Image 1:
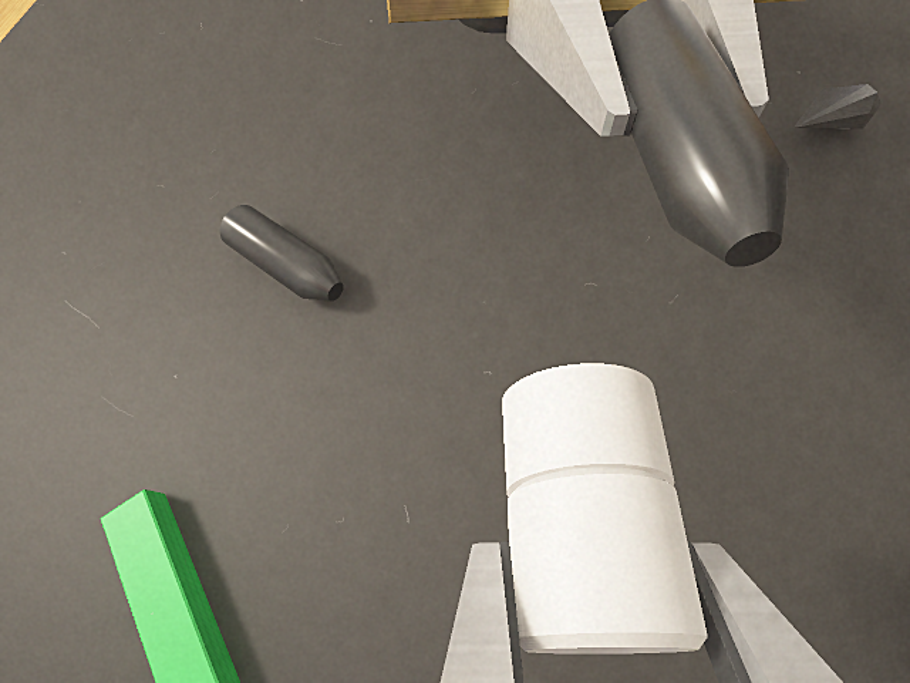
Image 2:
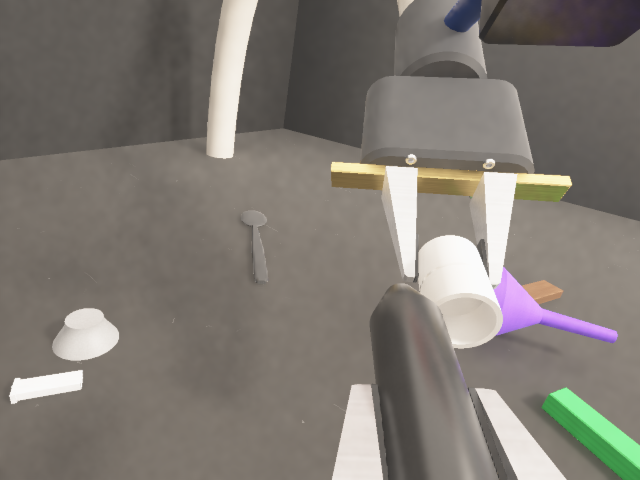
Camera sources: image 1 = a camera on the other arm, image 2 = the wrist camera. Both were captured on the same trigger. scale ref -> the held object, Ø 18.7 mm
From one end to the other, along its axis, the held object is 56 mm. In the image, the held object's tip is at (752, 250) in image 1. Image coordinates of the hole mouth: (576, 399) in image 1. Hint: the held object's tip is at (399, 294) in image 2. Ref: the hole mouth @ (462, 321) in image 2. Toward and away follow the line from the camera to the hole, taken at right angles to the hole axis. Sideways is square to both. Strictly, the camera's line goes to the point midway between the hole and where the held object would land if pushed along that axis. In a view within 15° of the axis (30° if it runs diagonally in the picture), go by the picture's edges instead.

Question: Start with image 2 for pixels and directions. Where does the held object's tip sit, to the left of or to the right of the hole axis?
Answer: left

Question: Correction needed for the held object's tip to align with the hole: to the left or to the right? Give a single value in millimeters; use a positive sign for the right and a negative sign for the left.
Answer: 17.2

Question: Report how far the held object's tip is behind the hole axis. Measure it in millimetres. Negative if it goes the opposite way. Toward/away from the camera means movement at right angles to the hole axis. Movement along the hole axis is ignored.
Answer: -27.7

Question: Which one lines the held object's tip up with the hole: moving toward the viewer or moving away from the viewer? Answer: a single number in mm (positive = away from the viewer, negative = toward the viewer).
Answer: 27.7

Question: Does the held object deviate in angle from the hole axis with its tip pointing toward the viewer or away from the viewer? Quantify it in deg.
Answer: toward, 2°

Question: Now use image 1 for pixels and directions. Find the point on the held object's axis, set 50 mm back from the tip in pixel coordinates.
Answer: (656, 60)

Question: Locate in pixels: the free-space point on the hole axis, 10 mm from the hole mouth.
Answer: (570, 349)

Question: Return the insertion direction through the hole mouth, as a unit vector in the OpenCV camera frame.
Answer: [0.00, 0.85, -0.52]

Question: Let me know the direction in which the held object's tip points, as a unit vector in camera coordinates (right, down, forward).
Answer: [0.10, 0.85, -0.52]

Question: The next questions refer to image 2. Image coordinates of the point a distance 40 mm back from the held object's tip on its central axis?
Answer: (429, 427)

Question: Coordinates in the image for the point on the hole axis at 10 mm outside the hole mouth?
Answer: (468, 344)

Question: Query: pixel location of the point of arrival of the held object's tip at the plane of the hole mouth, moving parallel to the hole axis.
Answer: (397, 264)

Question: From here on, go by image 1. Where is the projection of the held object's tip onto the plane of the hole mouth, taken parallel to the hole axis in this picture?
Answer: (783, 332)
